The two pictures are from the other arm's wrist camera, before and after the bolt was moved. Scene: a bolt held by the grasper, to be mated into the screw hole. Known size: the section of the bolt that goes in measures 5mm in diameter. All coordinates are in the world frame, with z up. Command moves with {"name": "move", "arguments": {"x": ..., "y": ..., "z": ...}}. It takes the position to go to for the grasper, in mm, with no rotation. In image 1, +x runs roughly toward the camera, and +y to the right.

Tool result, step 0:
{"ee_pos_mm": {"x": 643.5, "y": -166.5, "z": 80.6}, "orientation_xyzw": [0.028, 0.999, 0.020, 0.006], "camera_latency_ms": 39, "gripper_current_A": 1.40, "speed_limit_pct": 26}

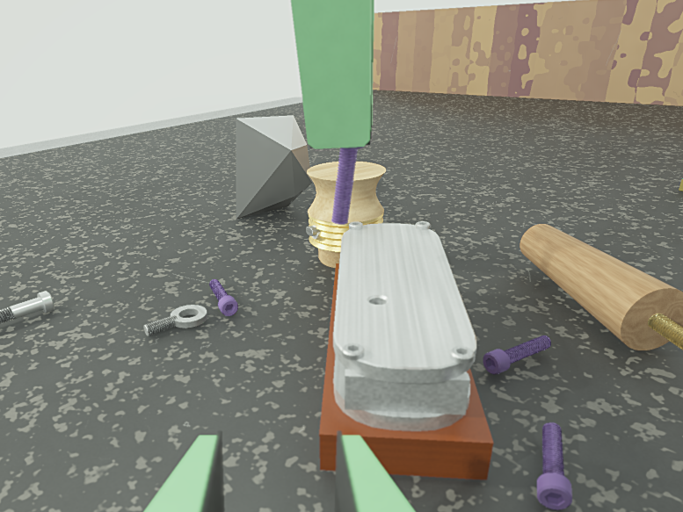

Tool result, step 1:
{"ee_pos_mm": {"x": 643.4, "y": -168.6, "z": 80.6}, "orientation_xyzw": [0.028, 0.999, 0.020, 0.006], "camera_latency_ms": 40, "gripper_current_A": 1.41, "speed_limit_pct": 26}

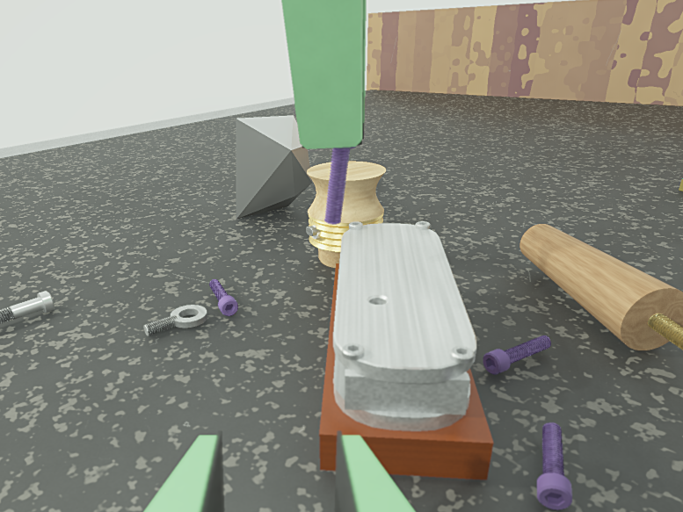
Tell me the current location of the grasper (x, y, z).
{"x": 643.4, "y": -168.6, "z": 80.6}
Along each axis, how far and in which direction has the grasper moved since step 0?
{"x": -0.1, "y": -2.1, "z": 0.0}
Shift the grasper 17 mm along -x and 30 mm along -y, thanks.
{"name": "move", "arguments": {"x": 626.4, "y": -198.6, "z": 80.6}}
